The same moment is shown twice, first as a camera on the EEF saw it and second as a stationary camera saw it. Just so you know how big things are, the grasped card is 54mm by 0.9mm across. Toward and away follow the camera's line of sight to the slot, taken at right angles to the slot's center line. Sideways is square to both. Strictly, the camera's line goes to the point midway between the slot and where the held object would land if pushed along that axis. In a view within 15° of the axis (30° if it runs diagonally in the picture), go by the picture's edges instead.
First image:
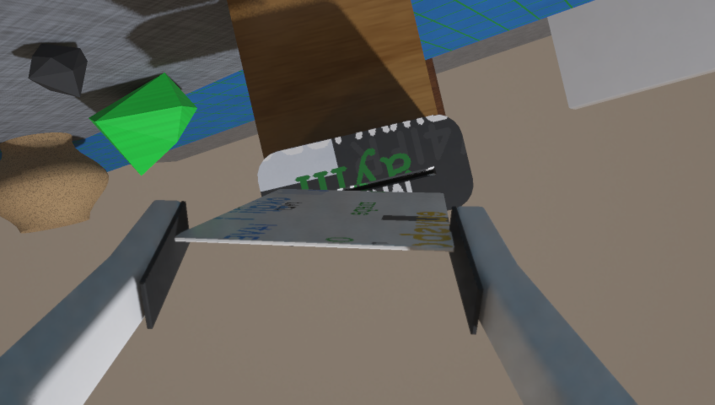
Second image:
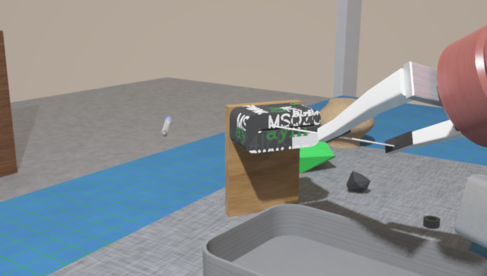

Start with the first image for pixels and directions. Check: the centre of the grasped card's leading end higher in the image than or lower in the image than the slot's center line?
Lower
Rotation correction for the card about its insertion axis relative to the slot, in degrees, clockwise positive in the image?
-14.4
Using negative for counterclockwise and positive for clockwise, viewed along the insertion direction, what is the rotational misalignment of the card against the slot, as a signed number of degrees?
+14.4°
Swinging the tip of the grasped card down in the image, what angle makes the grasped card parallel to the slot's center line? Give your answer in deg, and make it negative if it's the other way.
+8.1
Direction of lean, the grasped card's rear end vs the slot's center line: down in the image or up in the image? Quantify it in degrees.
Down, 8.1°
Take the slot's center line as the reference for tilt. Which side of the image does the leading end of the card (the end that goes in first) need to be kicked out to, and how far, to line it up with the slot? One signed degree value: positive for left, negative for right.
8.3°
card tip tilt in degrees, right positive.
8.3
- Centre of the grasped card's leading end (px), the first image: x=360, y=192
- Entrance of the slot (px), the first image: x=358, y=188
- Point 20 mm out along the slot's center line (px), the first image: x=360, y=186
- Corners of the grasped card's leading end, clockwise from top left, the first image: x=284, y=188, x=439, y=192, x=439, y=195, x=284, y=191
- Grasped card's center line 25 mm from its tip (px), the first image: x=350, y=202
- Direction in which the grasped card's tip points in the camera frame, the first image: [0.13, -0.13, 0.98]
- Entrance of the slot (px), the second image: x=287, y=128
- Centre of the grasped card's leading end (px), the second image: x=295, y=129
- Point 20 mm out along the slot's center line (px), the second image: x=298, y=133
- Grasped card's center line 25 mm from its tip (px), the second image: x=314, y=132
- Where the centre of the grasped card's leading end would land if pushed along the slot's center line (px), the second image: x=287, y=126
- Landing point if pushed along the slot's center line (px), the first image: x=359, y=193
